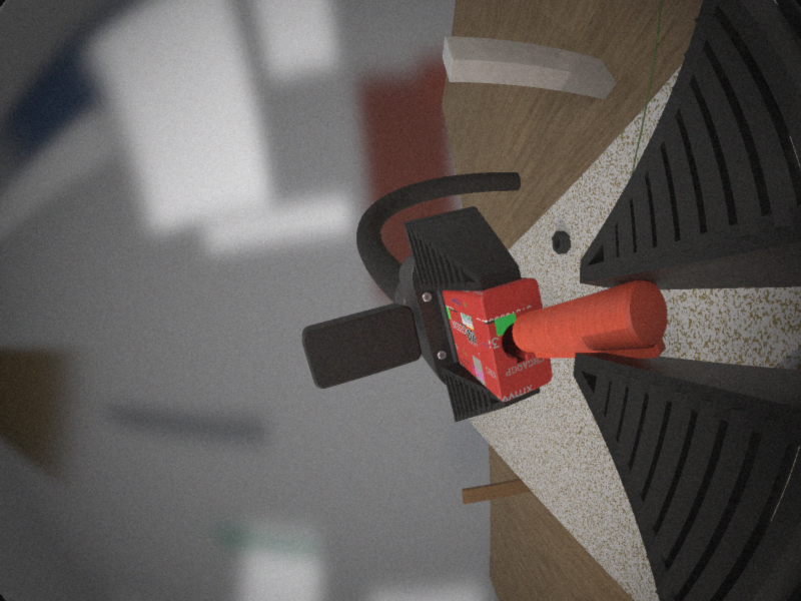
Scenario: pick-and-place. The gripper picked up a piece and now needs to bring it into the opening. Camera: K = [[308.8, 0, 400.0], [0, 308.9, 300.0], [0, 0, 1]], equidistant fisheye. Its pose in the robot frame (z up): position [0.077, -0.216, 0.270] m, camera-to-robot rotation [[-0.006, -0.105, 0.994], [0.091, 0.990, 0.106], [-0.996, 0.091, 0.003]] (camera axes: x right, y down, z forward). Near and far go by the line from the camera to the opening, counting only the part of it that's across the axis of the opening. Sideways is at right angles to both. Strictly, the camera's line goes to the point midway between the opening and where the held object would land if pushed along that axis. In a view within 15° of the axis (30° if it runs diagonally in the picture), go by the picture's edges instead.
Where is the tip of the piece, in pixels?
[529, 332]
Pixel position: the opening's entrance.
[518, 340]
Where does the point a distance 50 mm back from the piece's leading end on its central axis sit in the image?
[635, 315]
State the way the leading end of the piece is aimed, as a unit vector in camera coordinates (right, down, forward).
[-0.06, 0.16, 0.99]
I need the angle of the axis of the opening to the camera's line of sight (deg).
32°
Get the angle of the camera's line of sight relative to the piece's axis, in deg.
27°
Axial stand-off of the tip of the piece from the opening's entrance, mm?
9.2 mm
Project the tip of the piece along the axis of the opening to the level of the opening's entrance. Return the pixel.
[516, 327]
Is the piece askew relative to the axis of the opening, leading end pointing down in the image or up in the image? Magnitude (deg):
Down, 12°
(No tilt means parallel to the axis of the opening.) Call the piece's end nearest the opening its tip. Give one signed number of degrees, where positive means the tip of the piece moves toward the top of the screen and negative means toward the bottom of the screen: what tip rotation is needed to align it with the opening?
12
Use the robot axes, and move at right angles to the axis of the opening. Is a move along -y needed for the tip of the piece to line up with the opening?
No
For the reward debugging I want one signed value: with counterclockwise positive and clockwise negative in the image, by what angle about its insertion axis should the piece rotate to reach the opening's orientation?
-9°
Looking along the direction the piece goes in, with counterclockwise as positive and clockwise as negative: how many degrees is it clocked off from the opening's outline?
9°
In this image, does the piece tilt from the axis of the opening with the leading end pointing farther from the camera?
Yes
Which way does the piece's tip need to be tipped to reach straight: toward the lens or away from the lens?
Toward the lens, by 9°.
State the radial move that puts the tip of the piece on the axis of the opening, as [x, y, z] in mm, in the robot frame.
[0.1, 4.8, -0.9]
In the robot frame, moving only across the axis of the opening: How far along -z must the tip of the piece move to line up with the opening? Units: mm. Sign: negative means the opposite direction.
0.9
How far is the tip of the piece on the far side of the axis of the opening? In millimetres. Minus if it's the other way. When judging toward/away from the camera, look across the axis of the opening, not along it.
-3.0
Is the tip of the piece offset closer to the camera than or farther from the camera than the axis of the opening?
Closer
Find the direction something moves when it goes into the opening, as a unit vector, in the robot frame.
[0.99, 0.00, 0.13]
